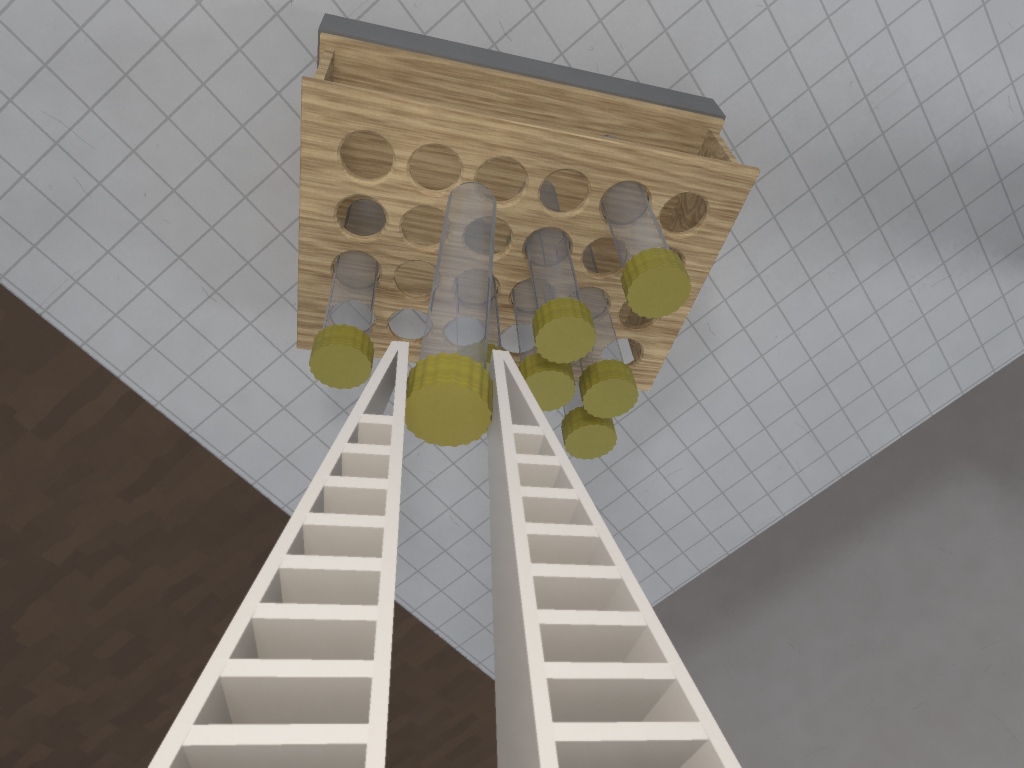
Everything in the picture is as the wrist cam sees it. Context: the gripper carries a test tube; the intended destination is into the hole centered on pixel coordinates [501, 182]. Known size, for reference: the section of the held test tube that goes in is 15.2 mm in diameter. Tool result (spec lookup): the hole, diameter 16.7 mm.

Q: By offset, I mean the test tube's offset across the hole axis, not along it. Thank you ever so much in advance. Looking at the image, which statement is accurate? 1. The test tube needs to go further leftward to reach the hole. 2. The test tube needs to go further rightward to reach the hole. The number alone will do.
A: 2

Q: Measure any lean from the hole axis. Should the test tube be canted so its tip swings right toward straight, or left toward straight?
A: Left

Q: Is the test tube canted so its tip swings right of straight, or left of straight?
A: Right

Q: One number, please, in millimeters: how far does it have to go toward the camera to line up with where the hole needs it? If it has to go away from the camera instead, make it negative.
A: -3.7 mm

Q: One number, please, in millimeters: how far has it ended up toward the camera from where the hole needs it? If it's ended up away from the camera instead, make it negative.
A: +3.7 mm

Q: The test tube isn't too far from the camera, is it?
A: No, it isn't.
